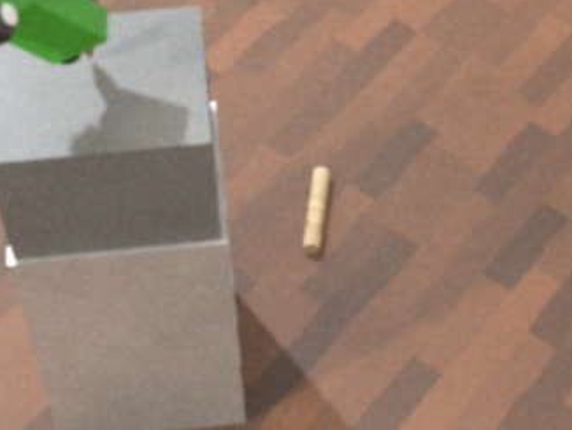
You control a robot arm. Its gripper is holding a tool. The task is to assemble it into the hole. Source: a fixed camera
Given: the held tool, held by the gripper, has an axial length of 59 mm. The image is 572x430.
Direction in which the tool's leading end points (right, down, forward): [0.07, 0.54, 0.84]
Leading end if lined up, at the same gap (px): (67, 50)
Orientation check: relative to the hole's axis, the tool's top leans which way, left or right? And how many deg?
Hard to tell from this view: somewhere between 21.0 degrees left and 14.0 degrees right. A closer look or another angle would help.
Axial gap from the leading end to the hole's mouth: 1.2 mm
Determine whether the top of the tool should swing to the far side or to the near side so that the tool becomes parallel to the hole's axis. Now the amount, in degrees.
Hard to tell from this view: probably between 15.0 degrees to the near side and 21.0 degrees to the far side. A closer look or another angle would help.
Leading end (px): (90, 57)
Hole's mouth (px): (67, 53)
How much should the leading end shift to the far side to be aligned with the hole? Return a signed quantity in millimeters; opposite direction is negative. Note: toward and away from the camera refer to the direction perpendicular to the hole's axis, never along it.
+3.6
